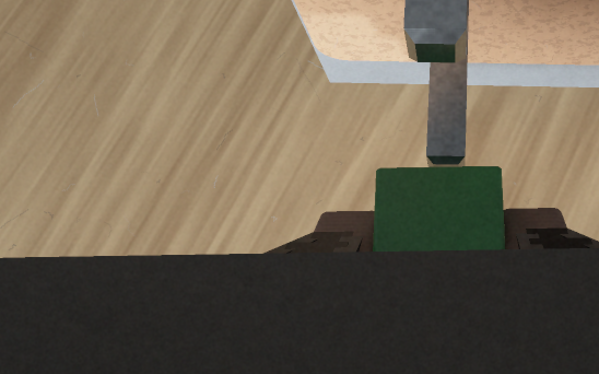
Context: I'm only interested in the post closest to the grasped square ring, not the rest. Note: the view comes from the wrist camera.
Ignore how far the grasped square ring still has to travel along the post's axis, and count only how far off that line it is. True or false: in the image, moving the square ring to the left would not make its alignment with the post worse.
False
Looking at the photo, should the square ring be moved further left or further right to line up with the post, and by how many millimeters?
Further right, 0.7 mm
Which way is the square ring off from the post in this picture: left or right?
left
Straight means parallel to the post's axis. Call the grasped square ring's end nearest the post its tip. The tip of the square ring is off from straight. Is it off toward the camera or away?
away
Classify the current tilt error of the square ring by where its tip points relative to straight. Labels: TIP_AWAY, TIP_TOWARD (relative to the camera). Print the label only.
TIP_AWAY
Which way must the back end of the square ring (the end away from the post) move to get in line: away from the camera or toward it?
Away from the camera
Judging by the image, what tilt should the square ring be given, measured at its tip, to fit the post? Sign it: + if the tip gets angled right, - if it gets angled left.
2.0°
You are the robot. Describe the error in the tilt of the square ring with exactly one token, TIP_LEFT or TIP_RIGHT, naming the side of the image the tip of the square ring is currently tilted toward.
TIP_LEFT
